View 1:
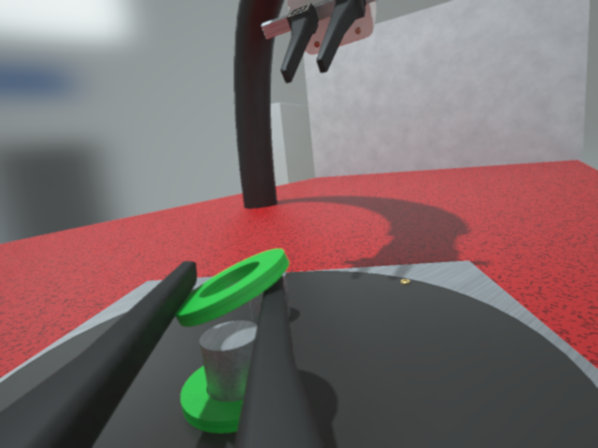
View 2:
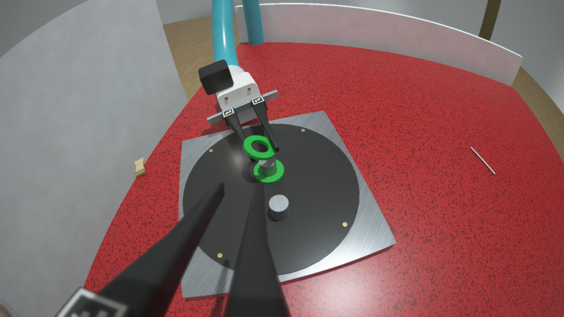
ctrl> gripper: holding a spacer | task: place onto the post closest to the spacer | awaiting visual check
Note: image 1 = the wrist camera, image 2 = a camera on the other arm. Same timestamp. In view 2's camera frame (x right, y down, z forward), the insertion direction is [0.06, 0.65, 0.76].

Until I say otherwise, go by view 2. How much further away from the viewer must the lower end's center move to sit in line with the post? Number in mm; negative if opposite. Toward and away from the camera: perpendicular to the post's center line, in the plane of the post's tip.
-4.7

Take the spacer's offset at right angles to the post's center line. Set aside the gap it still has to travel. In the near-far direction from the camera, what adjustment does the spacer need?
Move it nearer the camera.

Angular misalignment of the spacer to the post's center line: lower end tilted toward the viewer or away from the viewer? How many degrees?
Toward, 3 deg

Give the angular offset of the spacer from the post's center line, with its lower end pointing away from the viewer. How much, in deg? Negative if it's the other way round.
-3

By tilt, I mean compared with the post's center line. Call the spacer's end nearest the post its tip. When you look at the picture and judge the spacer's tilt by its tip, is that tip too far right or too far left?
The tip is too far left.

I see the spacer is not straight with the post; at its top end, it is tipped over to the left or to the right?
It is tipped to the right.
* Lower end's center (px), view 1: (236, 290)
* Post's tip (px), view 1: (229, 334)
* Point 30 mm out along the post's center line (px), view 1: (216, 246)
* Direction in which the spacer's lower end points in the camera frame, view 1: [0.45, 0.88, 0.15]
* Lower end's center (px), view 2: (259, 148)
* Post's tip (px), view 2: (267, 160)
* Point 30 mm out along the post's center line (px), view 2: (264, 142)
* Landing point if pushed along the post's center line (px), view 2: (261, 158)
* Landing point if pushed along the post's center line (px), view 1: (243, 341)
